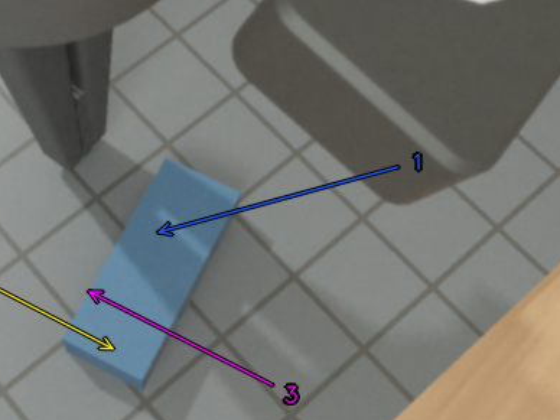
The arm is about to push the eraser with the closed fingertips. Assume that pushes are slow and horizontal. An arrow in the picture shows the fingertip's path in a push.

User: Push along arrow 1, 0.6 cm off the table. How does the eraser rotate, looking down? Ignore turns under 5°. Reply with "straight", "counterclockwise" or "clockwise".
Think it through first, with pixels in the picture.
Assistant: The push goes from (398, 167) to (159, 232).
In the picture, it goes mostly left.
The center of mass is at (154, 271).
The push's line passes above the center of mass.
Pushing left, above the center of mass, turns it counterclockwise.
Answer: counterclockwise
